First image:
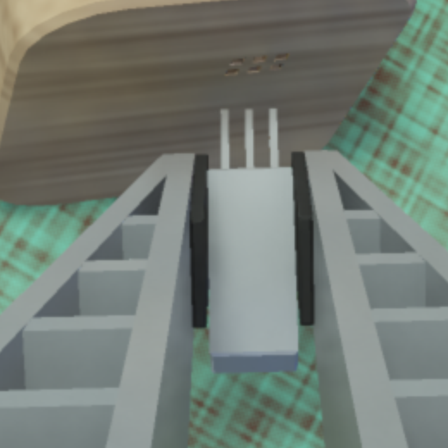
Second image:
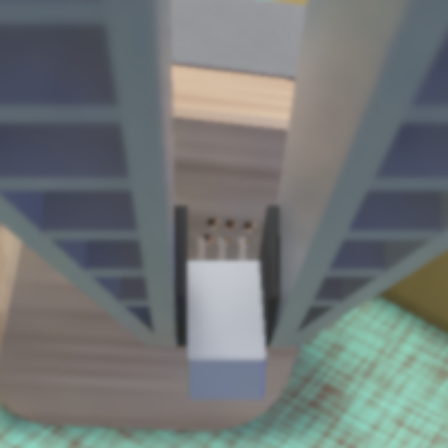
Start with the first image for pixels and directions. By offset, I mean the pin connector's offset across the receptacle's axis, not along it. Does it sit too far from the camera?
No.
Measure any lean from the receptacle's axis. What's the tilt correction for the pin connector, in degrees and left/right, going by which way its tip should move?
11° left
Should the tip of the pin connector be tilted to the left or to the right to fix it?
The tip should be tilted to the left.
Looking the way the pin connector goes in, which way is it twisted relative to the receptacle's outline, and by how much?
Counterclockwise, 13°
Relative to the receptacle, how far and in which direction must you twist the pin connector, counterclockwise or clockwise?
Twist it 13° clockwise.
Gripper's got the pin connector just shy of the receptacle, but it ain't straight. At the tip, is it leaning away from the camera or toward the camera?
Away
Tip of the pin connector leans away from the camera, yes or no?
Yes
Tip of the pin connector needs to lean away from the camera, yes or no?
No
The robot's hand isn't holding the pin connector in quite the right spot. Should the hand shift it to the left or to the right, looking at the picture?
It should shift it to the right.
